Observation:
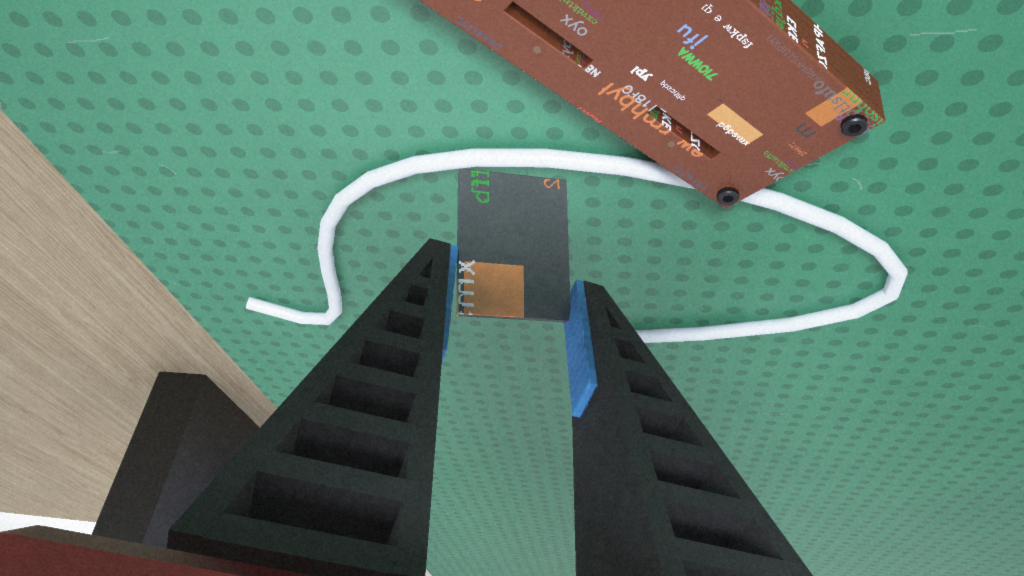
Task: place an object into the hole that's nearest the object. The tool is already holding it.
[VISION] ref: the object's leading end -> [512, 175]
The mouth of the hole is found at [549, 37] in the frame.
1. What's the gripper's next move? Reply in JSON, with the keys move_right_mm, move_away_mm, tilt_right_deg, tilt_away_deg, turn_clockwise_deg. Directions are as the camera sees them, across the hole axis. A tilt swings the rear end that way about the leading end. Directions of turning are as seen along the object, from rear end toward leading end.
{"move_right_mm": 3.4, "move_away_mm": -2.9, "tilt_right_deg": -9, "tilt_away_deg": -15, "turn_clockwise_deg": 20}

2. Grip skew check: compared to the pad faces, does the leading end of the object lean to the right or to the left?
left
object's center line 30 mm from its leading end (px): [514, 309]
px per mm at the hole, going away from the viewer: 3.3
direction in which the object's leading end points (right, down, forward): [-0.01, -0.96, 0.28]

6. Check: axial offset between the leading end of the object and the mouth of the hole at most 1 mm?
no
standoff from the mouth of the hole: 42.8 mm
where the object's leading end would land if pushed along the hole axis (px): [534, 44]
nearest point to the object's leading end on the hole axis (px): [529, 169]
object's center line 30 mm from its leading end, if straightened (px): [493, 291]
